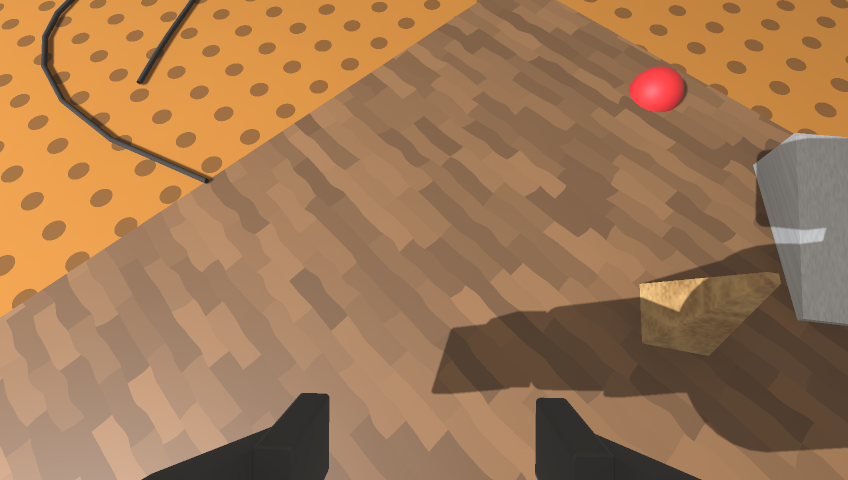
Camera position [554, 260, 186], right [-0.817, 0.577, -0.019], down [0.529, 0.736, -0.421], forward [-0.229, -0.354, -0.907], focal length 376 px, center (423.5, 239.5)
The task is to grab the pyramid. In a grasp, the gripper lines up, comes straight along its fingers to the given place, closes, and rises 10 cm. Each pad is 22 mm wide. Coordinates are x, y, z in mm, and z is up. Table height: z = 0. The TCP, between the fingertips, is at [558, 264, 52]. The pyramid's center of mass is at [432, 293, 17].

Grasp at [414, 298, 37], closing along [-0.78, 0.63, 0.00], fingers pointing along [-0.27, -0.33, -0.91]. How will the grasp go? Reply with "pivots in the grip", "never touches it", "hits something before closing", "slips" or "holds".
holds
